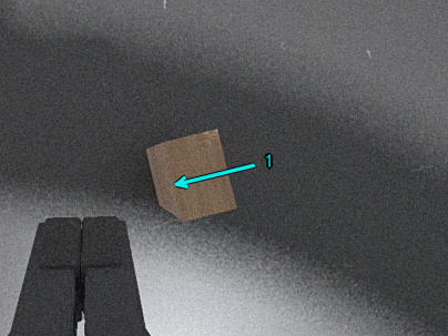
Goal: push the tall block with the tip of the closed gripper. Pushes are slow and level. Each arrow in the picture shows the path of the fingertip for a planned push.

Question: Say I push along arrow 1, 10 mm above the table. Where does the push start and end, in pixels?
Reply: From (253, 165) to (176, 184)

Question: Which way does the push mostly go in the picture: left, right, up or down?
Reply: left

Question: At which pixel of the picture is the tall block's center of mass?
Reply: (183, 173)

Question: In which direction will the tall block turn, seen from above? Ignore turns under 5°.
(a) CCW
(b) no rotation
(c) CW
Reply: c
